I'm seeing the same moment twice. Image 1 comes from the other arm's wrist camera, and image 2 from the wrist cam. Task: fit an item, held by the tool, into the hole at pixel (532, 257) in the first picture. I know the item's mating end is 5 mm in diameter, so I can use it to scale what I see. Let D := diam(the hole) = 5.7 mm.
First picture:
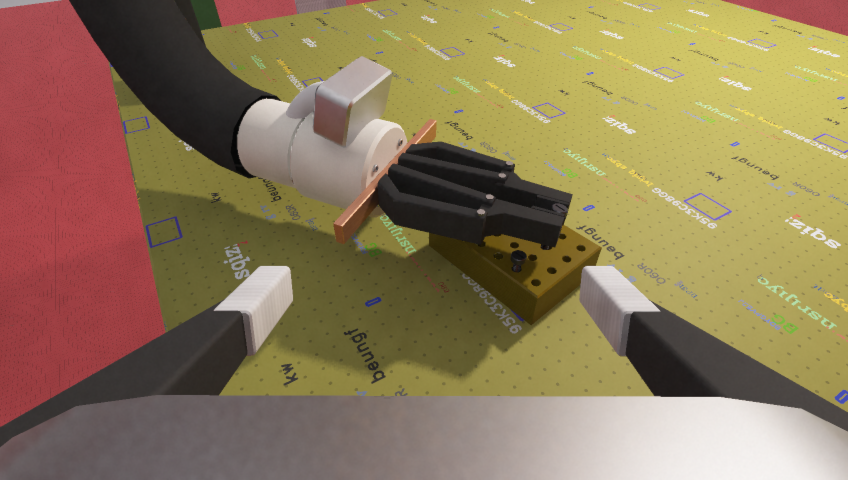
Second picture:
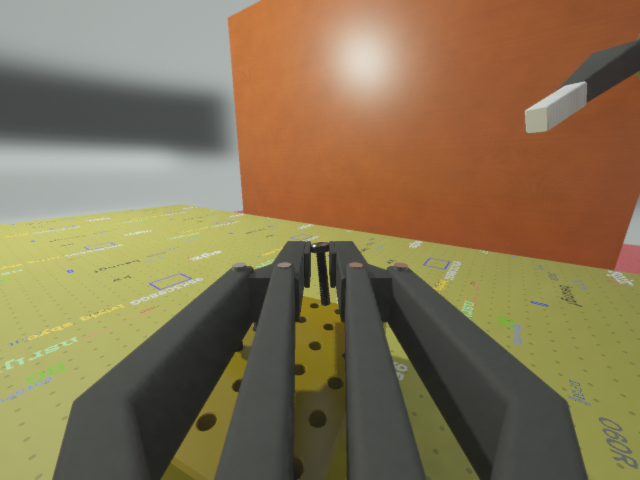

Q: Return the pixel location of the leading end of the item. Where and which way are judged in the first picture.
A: x=544, y=247
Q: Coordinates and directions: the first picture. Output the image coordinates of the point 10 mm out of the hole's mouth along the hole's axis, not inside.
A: x=534, y=245
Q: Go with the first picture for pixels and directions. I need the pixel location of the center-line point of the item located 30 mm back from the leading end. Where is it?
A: x=559, y=209
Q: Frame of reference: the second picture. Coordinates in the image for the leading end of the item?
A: x=325, y=304
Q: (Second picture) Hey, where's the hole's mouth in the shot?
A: x=329, y=326
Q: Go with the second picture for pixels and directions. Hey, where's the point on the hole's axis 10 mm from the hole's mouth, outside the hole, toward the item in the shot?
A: x=329, y=308
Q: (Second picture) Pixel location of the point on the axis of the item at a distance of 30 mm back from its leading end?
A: x=319, y=245
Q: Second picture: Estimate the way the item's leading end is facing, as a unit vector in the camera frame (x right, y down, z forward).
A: [0.10, 0.98, 0.16]
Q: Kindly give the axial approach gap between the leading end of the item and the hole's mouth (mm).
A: 9.2 mm
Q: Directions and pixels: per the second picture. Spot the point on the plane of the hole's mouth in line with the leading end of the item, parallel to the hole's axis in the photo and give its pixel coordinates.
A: x=325, y=320
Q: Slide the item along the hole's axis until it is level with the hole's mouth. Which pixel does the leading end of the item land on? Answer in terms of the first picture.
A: x=541, y=258
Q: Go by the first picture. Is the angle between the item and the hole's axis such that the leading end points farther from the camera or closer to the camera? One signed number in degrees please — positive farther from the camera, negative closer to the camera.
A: -4.9
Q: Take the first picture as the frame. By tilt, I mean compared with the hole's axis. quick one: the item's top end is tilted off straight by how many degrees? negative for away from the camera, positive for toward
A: -4.9°
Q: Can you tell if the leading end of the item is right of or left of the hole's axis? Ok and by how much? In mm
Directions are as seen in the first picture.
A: right, 5.7 mm
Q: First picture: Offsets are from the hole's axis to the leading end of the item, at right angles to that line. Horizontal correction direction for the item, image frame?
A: left
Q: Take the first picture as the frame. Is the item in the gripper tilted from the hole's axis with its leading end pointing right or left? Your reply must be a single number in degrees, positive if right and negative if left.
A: -7.2
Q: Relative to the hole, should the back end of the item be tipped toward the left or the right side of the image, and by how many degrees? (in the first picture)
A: Toward the left side, 7.2 degrees
